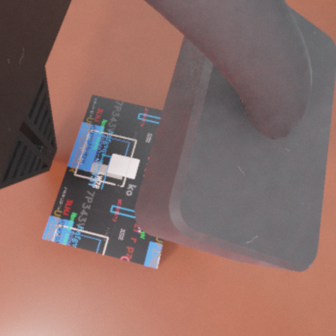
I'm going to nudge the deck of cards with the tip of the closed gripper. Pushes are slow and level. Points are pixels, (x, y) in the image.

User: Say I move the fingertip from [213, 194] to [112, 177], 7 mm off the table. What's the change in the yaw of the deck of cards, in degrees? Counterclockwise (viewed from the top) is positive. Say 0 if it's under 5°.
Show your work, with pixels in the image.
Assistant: In the image, it goes mostly left.
The center of mass is at [123, 178].
The push's line passes through the center of mass.
Pushing left, through the center of mass, slides it with almost no turn.
Answer: 0
